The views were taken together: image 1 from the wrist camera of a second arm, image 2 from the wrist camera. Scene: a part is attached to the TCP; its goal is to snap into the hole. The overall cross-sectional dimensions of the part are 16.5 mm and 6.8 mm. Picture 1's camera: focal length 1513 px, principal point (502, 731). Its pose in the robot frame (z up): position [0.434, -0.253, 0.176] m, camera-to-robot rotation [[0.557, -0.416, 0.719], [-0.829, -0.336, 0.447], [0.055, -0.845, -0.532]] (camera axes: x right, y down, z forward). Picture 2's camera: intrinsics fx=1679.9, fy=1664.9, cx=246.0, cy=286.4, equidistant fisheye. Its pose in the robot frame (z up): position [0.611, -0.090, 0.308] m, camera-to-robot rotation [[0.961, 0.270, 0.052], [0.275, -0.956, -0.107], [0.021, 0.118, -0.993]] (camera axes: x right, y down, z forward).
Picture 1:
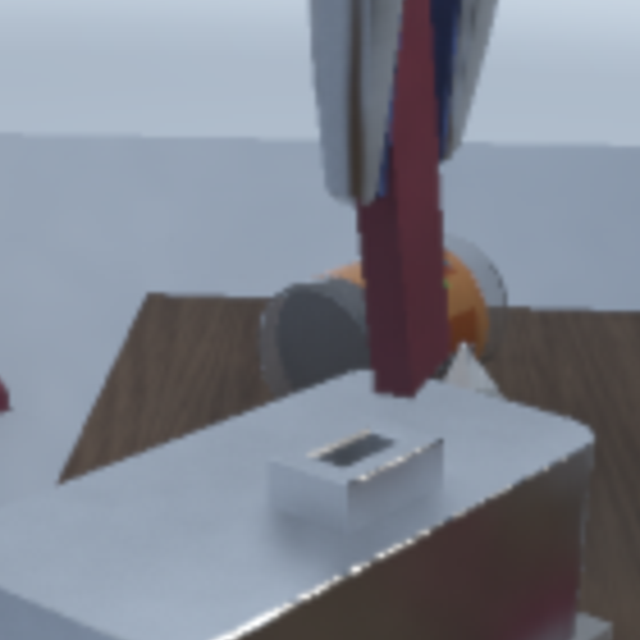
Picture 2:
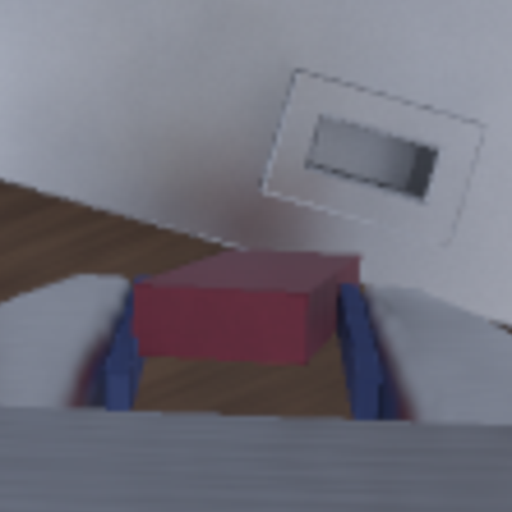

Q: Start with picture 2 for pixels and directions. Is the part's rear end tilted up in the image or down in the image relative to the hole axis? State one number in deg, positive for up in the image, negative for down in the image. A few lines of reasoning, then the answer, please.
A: Leading end at (296, 277)
50 mm back along its center line: (237, 313)
If it were straight, that would be at (321, 333)
The difference has a component of 19.3 px up in the image
At about 9.86 px/mm, that's 19.3 / 9.86 = 2.0 mm
Its rear end leans asin(2.0 / 50) = 2° that way, so its leading end points down in the image
Final answer: 2
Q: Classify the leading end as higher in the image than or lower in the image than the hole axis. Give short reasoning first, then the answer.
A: Leading end at (296, 277), hole at (375, 158)
Gap along the axis ≈ 19.6 mm
Pushed straight in, it lands at (289, 261)
Its miss has a component of 103.7 px down in the image
Scale that way ≈ 7.04 px/mm
Offset = 103.7 / 7.04 = 14.7 mm
Final answer: Lower
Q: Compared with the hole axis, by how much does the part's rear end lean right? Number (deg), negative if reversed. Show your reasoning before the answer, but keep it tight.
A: Leading end at (296, 277)
50 mm back along its center line: (237, 313)
If it were straight, that would be at (321, 333)
The difference has a component of 84.0 px left
At about 10.04 px/mm, that's 84.0 / 10.04 = 8.4 mm
Its rear end leans asin(8.4 / 50) = 10° that way, so its leading end points right
Final answer: -10
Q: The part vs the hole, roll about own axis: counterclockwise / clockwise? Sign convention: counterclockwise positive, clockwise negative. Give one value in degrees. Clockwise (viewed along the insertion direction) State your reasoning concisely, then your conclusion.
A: Across its leading end, its midline runs from (295, 303) to (297, 251)
Matched to the hole, that would run from (289, 302) to (304, 252)
So it's rolled about 14° counterclockwise
Final answer: 14
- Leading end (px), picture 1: (413, 373)
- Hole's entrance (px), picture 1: (357, 447)
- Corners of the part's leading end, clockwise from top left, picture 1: (413, 348), (451, 354), (412, 400), (373, 394)
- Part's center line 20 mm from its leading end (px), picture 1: (403, 256)
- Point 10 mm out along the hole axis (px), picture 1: (357, 393)
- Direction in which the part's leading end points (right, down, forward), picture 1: [0.03, 0.76, 0.65]
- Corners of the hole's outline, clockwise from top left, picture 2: (324, 116), (440, 150), (425, 200), (309, 166)
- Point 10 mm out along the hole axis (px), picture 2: (382, 161)
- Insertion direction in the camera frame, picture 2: [-0.02, -0.12, 0.99]
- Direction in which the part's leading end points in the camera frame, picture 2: [0.15, -0.08, 0.99]
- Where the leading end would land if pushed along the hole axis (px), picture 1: (410, 485)
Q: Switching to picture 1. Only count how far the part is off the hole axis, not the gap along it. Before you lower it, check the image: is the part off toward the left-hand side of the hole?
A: No
